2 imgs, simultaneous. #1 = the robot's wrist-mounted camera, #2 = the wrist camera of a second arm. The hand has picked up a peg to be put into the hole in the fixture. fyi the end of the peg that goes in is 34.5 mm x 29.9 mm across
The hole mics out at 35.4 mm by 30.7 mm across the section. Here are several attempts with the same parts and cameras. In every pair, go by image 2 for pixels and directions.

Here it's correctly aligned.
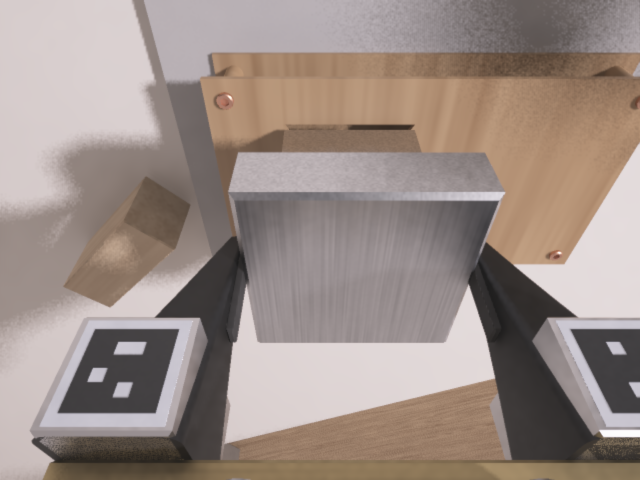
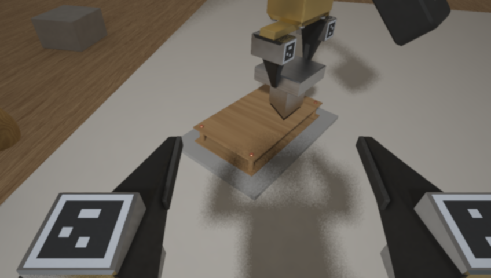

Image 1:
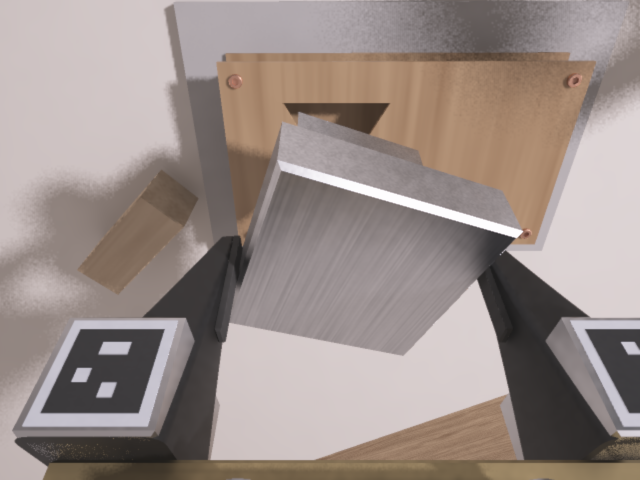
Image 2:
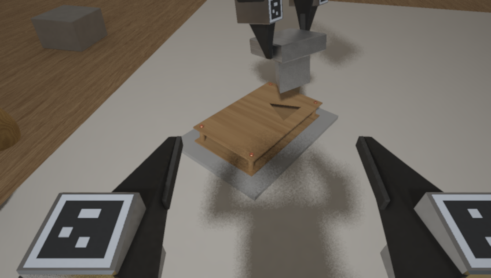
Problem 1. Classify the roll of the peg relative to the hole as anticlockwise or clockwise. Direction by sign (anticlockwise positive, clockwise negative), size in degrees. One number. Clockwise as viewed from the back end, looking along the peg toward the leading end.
-19
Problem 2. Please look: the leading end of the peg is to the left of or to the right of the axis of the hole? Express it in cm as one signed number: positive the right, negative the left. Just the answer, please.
0.03
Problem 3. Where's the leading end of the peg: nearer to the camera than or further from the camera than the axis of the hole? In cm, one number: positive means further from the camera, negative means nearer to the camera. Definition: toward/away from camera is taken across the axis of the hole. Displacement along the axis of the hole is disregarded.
-0.23
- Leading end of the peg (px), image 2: [288, 85]
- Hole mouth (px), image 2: [284, 109]
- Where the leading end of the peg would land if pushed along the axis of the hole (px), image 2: [284, 110]
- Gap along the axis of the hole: 2.81 cm

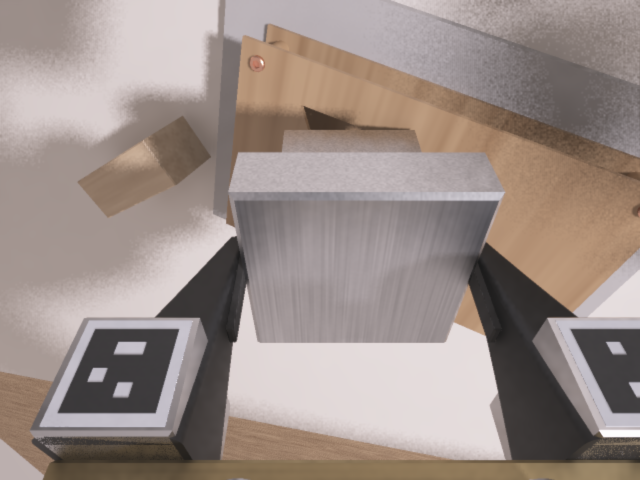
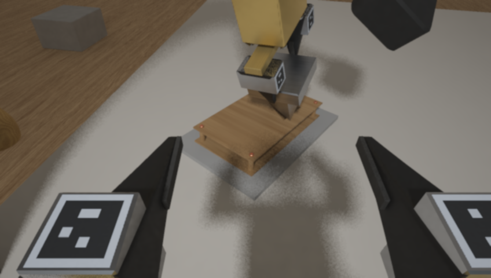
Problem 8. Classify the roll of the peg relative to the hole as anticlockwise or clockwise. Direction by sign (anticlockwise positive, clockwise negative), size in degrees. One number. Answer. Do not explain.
12
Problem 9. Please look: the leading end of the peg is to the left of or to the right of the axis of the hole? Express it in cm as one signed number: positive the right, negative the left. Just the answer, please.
0.14
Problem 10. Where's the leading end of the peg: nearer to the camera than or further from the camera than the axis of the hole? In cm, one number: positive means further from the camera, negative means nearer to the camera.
-0.21
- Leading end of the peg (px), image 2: [286, 105]
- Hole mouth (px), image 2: [284, 109]
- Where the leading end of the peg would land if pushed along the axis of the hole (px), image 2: [286, 110]
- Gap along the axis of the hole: 0.60 cm

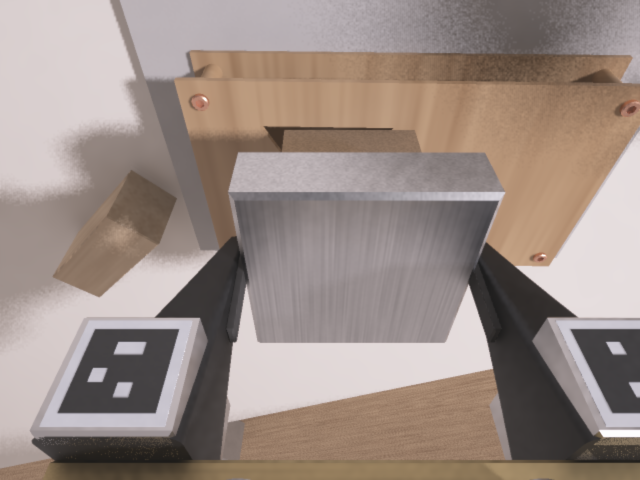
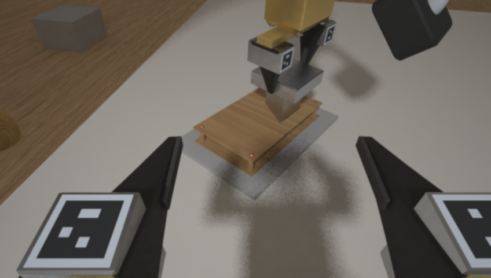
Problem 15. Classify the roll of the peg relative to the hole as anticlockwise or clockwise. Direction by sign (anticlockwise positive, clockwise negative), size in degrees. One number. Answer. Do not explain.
0
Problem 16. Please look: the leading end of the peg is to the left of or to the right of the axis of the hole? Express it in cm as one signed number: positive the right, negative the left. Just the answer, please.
-0.31
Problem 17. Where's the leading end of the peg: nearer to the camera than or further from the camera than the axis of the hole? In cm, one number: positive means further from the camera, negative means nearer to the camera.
-0.53
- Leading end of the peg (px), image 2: [281, 110]
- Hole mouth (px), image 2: [284, 109]
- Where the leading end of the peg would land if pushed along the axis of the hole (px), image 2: [281, 111]
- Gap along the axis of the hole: 0.11 cm

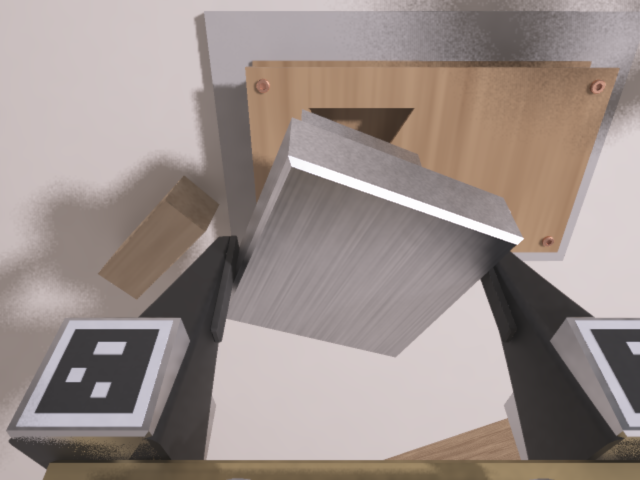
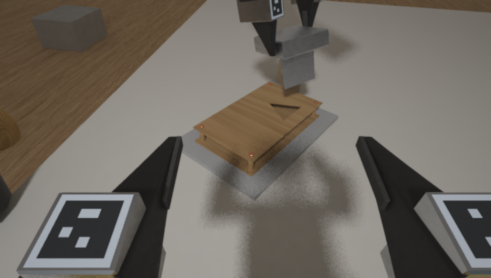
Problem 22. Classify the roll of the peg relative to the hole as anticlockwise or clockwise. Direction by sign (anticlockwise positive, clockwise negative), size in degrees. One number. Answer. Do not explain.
-23
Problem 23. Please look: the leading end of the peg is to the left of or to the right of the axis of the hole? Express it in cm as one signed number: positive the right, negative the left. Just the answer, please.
0.45
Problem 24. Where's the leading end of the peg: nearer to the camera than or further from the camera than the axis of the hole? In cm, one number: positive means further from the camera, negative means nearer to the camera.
0.45
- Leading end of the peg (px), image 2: [293, 81]
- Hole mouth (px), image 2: [284, 109]
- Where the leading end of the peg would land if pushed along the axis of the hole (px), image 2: [289, 107]
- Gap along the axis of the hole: 2.90 cm

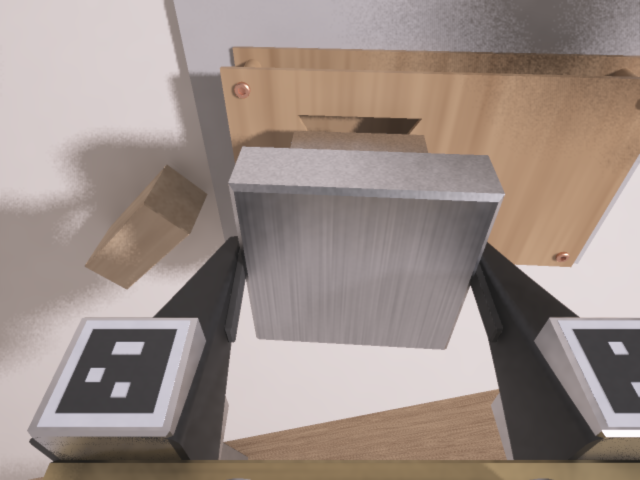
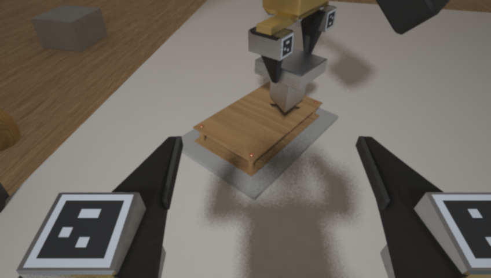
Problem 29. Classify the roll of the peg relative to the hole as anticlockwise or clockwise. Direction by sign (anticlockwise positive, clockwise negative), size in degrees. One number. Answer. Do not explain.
0
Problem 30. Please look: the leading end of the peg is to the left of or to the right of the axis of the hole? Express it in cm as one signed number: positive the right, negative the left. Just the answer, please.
-0.01
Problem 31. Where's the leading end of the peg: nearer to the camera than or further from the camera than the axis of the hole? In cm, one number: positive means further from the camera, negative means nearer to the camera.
0.00
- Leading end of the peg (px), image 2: [285, 101]
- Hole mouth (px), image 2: [284, 109]
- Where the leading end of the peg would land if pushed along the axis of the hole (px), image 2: [284, 109]
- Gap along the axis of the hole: 0.85 cm
